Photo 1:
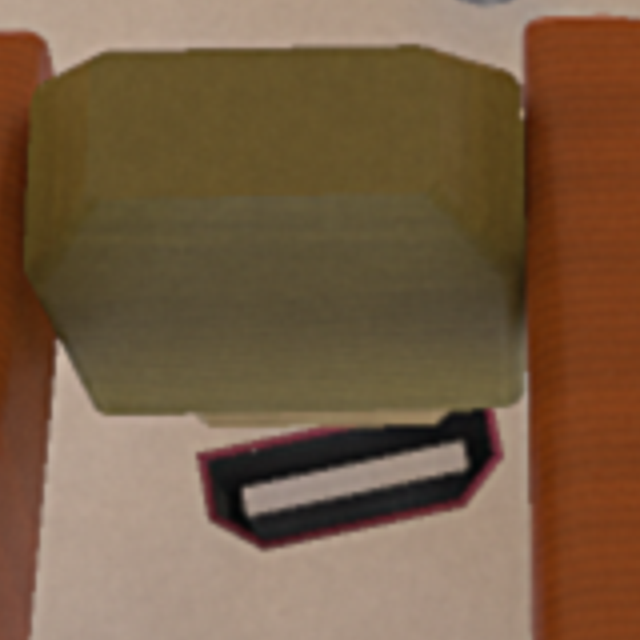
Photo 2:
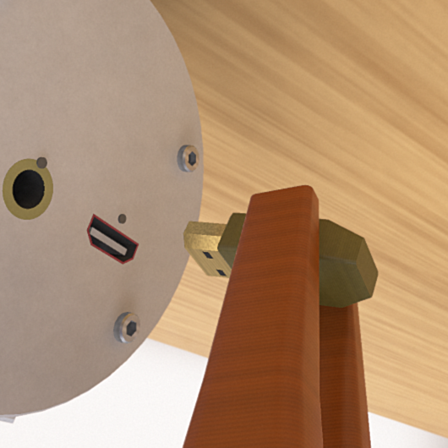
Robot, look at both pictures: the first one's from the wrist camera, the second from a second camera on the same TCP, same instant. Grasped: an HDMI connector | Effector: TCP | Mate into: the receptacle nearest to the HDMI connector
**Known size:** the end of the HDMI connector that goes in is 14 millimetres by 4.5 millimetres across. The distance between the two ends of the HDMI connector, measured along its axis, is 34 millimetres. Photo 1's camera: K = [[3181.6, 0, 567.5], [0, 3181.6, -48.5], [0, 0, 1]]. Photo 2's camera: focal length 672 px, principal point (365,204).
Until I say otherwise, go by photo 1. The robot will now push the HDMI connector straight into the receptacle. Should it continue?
No. Roll the HDMI connector 11 deg counterclockwise, as seen from its tail end. Then guide it straight in.
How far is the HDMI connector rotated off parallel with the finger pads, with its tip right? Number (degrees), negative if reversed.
-1
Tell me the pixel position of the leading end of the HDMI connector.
(322,377)
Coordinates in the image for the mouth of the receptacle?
(354,475)
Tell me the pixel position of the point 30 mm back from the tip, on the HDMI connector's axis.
(271,155)
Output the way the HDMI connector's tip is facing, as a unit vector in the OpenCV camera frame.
[-0.01, 0.38, 0.92]
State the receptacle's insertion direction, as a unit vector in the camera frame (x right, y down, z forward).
[0.01, 0.36, 0.93]
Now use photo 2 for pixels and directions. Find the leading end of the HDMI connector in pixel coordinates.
(199,251)
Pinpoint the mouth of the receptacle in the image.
(112,242)
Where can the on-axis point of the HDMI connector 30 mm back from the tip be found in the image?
(347,266)
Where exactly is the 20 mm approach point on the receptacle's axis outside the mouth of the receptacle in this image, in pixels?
(196,251)
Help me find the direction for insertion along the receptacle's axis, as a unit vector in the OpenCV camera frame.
[-0.93, -0.07, 0.36]
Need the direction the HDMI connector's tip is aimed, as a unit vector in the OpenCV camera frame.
[-0.94, -0.06, 0.33]
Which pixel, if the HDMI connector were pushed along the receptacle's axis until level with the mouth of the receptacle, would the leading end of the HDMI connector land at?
(112,242)
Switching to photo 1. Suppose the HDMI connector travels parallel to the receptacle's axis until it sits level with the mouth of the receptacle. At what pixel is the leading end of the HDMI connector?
(355,475)
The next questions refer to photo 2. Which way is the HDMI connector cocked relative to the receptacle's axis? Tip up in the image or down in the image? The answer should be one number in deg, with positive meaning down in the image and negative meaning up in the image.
1
